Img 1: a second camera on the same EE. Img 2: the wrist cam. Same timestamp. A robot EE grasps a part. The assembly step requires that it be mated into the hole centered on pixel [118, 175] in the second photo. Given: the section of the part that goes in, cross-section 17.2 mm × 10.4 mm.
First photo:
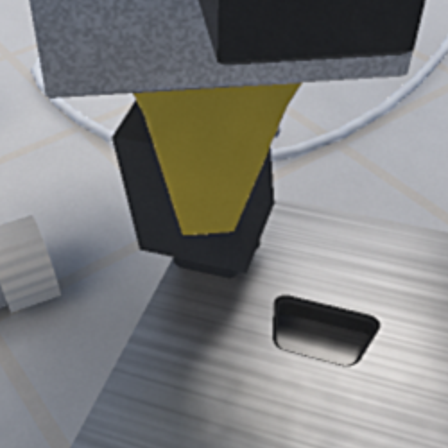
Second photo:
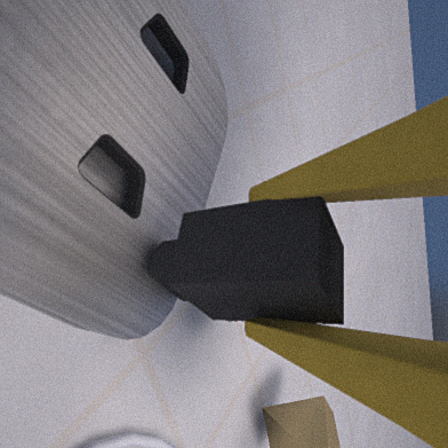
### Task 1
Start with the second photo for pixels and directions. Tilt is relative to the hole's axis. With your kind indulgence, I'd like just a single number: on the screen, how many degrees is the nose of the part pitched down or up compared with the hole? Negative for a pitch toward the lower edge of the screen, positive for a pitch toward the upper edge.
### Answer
-3°
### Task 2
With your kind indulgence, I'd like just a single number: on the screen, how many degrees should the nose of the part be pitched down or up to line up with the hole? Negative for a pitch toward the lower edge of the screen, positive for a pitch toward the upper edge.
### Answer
+3°
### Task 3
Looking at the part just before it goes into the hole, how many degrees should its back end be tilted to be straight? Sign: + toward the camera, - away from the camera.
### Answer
+5°
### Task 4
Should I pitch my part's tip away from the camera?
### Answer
Yes.
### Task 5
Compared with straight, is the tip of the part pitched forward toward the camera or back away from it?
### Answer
The tip is pitched forward toward the camera.
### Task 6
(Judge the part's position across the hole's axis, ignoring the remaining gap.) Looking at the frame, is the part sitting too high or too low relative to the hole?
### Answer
Too low
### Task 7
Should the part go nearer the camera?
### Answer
Yes
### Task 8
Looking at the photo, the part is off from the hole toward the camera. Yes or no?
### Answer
No
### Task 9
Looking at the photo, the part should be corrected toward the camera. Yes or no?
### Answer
Yes
